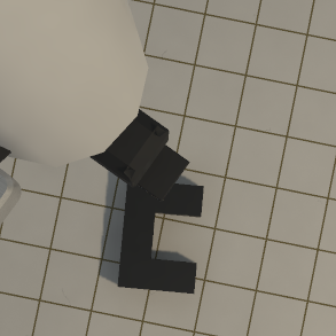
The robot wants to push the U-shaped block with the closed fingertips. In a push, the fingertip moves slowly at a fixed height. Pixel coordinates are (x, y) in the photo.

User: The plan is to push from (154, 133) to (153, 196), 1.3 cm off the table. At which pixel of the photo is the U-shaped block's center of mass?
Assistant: (155, 236)

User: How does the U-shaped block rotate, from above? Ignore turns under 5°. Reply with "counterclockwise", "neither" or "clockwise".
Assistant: neither
